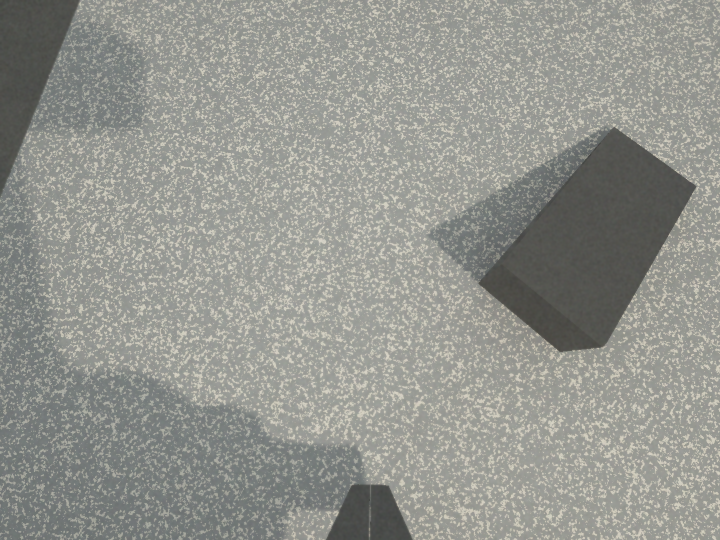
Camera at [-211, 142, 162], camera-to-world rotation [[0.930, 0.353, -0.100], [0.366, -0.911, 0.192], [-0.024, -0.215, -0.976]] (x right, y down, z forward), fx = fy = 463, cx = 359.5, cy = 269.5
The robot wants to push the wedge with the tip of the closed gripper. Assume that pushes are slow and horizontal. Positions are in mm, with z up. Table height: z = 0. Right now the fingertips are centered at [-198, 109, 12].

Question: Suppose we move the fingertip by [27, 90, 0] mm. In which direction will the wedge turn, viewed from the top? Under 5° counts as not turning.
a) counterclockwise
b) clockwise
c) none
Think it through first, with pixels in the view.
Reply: The push goes from [370, 491] to [544, 251].
In the view, it goes mostly up.
The center of mass is at [580, 250].
The push's line passes left of the center of mass.
Pushing up, left of the center of mass, turns it clockwise.
Answer: b
